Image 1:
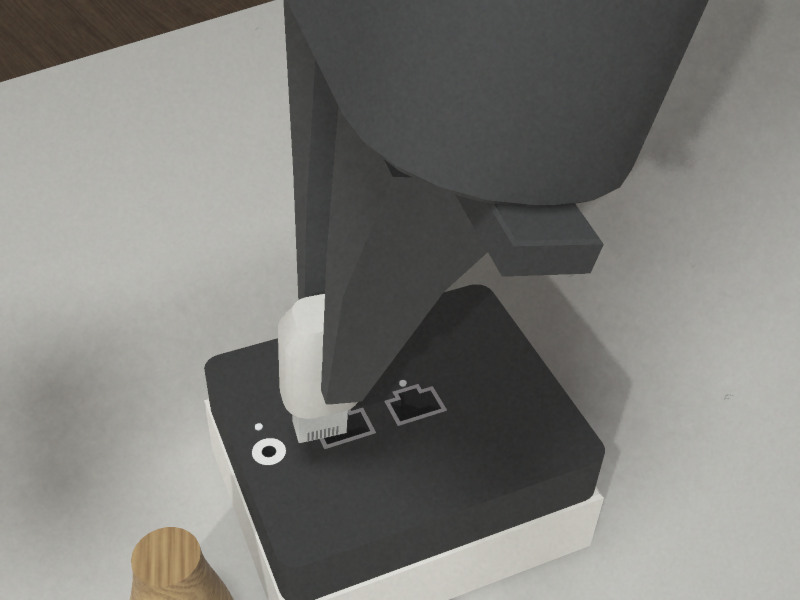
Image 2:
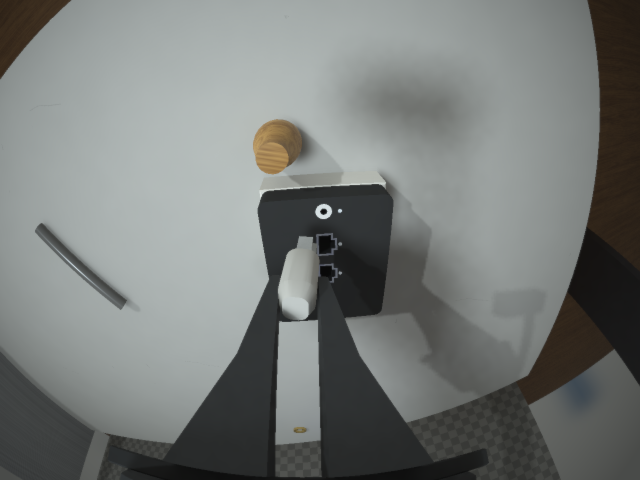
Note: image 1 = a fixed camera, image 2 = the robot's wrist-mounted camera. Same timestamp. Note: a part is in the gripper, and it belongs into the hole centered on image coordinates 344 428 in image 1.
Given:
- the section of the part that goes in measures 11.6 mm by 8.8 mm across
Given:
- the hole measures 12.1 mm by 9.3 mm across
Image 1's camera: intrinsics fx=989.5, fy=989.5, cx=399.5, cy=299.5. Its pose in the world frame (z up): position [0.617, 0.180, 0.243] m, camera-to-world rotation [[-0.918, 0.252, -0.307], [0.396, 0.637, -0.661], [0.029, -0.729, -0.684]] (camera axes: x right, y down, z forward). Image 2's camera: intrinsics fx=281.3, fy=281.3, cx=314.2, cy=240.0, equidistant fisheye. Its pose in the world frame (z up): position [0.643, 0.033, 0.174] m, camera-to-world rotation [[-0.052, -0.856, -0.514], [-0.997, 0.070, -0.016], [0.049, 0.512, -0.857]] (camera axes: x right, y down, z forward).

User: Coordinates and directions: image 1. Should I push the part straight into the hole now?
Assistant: No. Swing the part's tail end 2 deg left and 6 deg away from the camera, pivoting on its tip. Turn it 6 deg counterclockwise, as seen from its tail end. Move the part 6.2 mm right and 13.2 mm away from the camera. Then slide it straight in.
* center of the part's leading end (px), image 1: (319, 427)
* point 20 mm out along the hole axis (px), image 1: (343, 376)
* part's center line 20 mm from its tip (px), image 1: (320, 377)
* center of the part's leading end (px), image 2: (305, 246)
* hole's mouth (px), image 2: (325, 244)
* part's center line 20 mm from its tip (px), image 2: (301, 271)
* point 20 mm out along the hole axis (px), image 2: (328, 265)
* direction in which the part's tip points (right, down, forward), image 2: [0.06, -0.52, 0.85]
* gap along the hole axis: 16.7 mm
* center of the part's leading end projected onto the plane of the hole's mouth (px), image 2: (305, 230)
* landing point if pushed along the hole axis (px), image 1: (321, 470)
